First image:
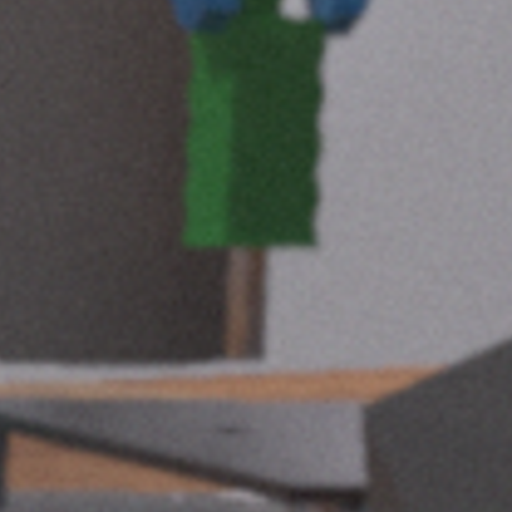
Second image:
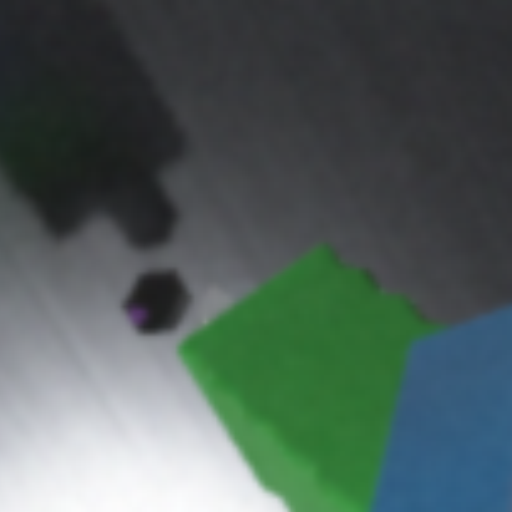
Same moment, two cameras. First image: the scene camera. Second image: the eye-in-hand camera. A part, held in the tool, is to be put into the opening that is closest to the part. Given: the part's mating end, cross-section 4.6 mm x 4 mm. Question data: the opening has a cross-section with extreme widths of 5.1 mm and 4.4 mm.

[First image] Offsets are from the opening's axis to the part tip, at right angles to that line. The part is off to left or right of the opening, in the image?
Right

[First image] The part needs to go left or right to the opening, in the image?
Left

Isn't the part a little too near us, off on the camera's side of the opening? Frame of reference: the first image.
Yes

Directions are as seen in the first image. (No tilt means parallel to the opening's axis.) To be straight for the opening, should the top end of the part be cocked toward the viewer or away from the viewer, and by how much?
Toward the viewer, 2°

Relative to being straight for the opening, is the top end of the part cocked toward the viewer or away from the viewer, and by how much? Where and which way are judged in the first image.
Away from the viewer, 2°
